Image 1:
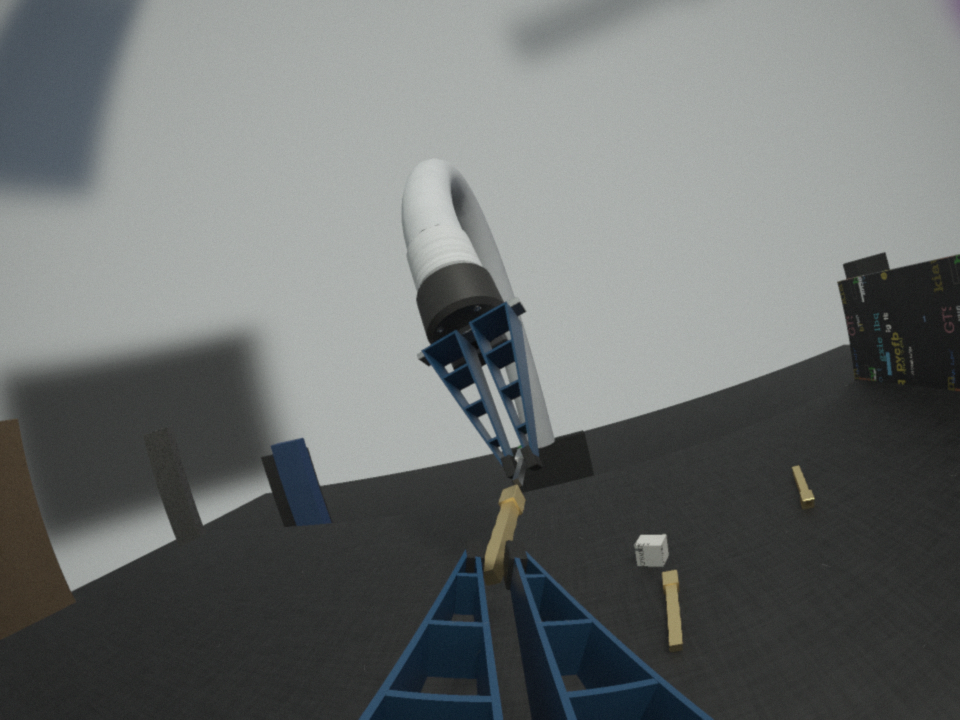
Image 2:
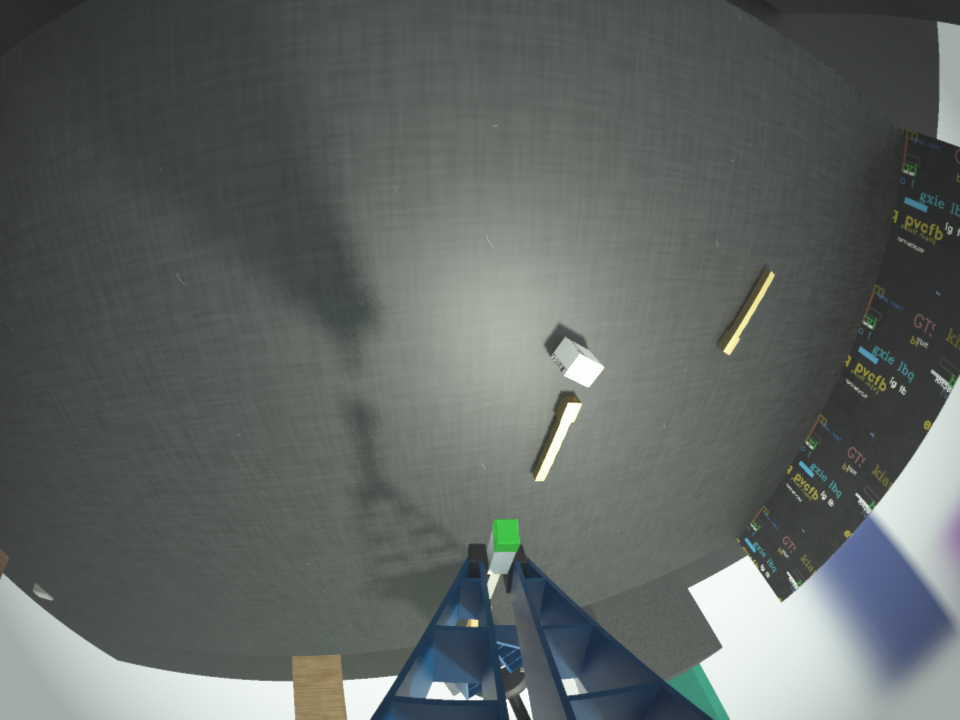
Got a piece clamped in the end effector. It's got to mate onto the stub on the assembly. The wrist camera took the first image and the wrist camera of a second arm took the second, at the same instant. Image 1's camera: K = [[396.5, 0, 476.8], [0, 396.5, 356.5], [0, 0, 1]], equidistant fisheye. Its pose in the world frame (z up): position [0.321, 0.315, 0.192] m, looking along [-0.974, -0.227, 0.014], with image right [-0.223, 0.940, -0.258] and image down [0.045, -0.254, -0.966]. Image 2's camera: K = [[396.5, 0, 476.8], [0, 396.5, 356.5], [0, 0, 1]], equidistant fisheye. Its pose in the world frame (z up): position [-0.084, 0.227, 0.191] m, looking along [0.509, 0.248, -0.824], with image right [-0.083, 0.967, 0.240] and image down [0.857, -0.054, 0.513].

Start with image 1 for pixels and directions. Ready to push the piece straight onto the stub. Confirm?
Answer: Yes. It's lined up and straight, so guide it straight on.
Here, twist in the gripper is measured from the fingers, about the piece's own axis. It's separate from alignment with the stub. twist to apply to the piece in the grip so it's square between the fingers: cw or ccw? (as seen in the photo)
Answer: cw
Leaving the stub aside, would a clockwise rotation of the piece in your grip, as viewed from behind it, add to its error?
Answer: No
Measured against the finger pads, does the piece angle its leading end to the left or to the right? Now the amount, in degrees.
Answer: right, 13.9°
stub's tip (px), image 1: [517, 483]
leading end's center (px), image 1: [514, 495]
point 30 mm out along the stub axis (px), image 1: [511, 505]
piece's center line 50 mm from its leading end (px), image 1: [500, 542]
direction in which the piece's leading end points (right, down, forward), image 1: [0.21, -0.12, 0.97]
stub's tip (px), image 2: [486, 593]
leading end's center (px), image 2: [482, 604]
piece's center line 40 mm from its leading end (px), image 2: [474, 625]
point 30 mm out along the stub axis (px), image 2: [479, 612]
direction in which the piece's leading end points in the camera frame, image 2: [0.11, -0.81, -0.57]
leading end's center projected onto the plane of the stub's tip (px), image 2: [486, 593]
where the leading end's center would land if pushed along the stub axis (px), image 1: [517, 483]
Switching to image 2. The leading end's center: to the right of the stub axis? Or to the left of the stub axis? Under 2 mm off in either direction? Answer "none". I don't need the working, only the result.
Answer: none
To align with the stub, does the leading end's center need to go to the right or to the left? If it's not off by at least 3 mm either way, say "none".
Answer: none
